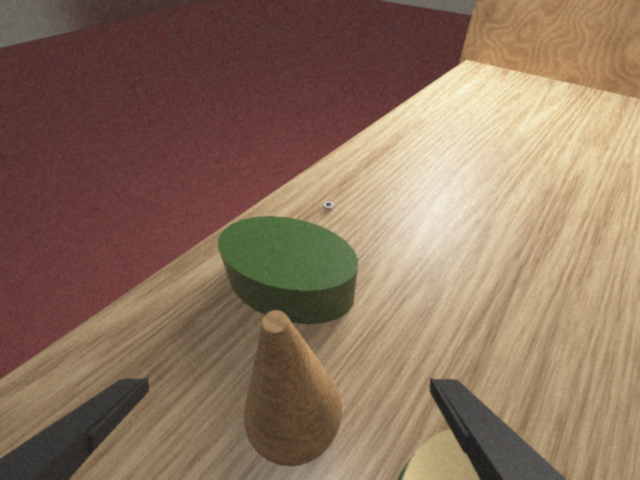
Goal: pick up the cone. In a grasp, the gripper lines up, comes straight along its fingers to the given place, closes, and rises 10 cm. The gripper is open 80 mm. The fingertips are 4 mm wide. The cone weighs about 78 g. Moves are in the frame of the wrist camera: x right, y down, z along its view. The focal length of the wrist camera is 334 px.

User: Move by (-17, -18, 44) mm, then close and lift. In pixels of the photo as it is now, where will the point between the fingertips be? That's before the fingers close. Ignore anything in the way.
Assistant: (257, 295)

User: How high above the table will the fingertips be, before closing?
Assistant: 112 mm

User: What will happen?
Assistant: The fingers miss it, and close on air.

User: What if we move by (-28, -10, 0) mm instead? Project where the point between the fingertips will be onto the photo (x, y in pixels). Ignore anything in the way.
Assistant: (189, 349)

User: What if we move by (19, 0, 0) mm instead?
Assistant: (357, 384)

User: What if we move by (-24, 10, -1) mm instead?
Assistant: (203, 420)

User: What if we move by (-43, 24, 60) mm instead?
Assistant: (207, 380)
